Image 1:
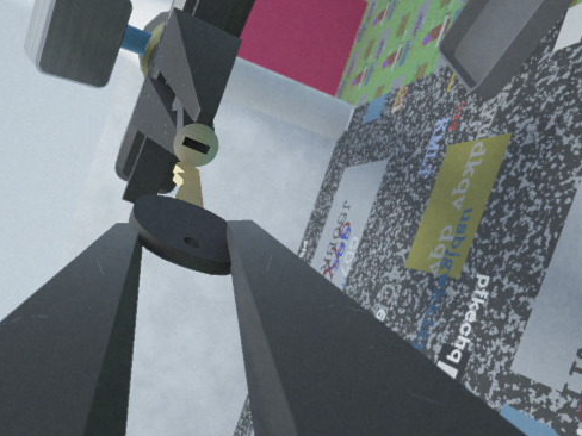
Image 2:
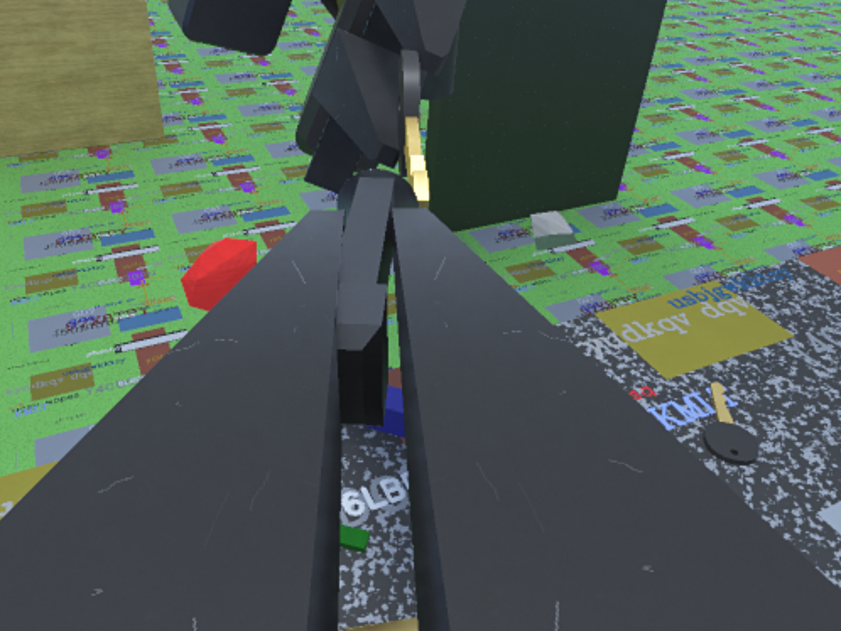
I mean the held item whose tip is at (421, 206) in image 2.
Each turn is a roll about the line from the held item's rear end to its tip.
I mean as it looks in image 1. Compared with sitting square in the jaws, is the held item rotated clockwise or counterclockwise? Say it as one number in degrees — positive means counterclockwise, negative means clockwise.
-23
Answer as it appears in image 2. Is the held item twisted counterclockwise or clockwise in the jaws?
Counterclockwise
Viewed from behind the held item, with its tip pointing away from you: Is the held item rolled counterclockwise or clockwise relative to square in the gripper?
Clockwise
